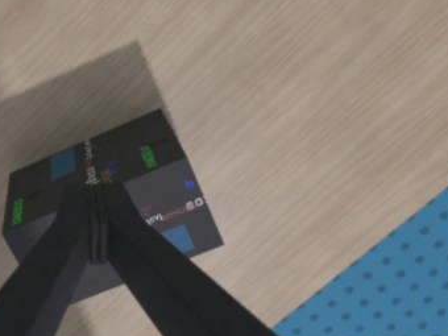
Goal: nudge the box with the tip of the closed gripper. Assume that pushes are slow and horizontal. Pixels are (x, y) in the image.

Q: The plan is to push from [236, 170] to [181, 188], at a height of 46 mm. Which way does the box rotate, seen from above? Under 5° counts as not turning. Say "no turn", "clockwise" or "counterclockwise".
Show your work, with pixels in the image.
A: In the image, it goes mostly left.
The center of mass is at [106, 205]. Projected to the push's height, it's at [108, 211].
The push's line passes through the center of mass.
Pushing left, through the center of mass, slides it with almost no turn.
Answer: no turn
